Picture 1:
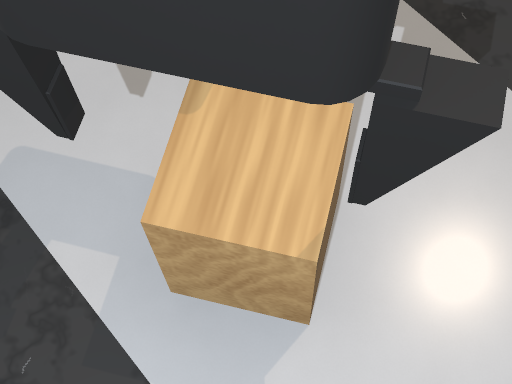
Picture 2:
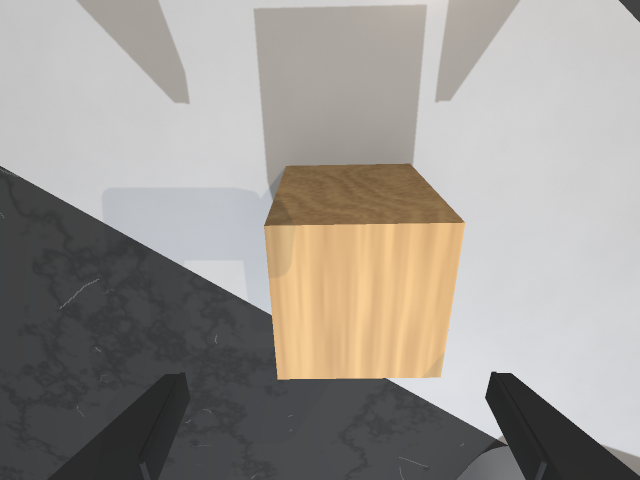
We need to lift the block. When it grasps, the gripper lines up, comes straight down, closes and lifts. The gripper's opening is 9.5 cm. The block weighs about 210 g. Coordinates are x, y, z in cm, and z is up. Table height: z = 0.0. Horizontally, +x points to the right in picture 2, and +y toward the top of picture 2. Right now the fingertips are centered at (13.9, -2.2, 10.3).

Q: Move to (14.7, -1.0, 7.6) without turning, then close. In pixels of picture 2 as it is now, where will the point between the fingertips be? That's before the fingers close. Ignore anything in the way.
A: (356, 304)

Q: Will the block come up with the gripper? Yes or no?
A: Yes

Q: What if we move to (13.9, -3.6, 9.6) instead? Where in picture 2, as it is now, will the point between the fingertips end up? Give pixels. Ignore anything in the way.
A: (335, 397)

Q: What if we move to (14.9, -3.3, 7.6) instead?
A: (358, 351)
